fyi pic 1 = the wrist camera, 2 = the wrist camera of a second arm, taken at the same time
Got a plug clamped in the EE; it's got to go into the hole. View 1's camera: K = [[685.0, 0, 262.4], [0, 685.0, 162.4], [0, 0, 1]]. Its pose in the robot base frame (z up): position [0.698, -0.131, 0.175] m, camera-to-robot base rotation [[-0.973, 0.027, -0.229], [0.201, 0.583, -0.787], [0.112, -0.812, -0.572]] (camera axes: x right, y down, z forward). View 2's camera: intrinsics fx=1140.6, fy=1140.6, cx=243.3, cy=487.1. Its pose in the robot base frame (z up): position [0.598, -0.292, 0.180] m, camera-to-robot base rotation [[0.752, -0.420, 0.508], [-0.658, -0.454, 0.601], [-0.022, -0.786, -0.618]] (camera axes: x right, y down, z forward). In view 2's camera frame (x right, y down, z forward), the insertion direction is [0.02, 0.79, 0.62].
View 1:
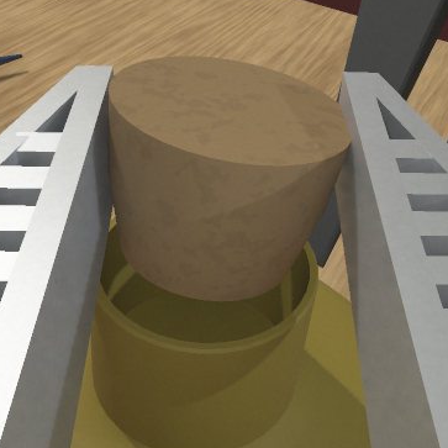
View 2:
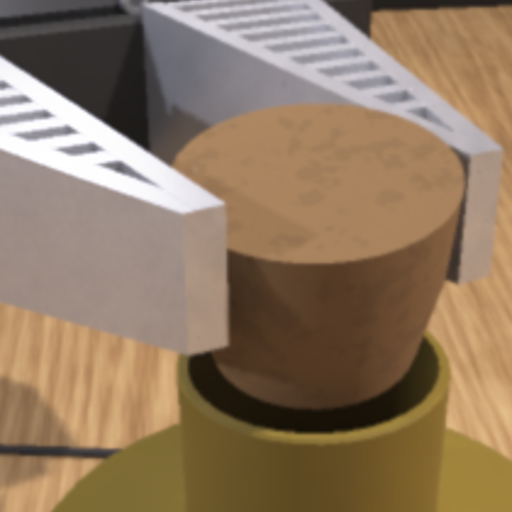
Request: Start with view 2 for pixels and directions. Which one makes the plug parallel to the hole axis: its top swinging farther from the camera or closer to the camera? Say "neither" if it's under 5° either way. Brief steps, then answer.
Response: Lower end at [313, 339]
20 mm back along its center line: [314, 198]
If it were straight, that would be at [316, 185]
The difference has a component of 10.7 px closer to the camera
At about 3.72 px/mm, that's 10.7 / 3.72 = 2.9 mm
Its top leans asin(2.9 / 20) = 8° that way, so its lower end points farther from the camera
Answer: Farther
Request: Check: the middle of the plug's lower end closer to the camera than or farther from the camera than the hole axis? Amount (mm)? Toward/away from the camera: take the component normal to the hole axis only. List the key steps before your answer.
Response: View 2: lower end at [313, 339], hole at [312, 361]
View 1: lower end at [207, 243], hole at [205, 259]
Let g be the gap along the axis, d the offset away from view 2's camera, and s the offset to the right in view 2
s ≈ 0.0 mm
In view 2 it looks 2.6 mm out along the axis: 0.85 g + 0.53 d = 2.6
In view 1 it looks 2.3 mm out along the axis: 0.73 g - 0.57 d + 0.38 s = 2.3
Solving: g = 3.1 mm, d = -0.1 mm
Answer: Closer, 0.1 mm
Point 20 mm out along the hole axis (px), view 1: [215, 148]
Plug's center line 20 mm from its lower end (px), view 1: [230, 121]
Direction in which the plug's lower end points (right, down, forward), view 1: [-0.19, 0.86, 0.47]
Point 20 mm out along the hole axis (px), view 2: [315, 211]
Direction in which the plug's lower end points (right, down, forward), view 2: [0.04, 0.69, 0.72]
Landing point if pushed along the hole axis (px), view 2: [313, 361]
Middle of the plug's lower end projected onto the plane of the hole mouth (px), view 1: [205, 259]
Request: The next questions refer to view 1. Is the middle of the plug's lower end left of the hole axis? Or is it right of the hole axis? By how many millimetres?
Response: 0.0 mm
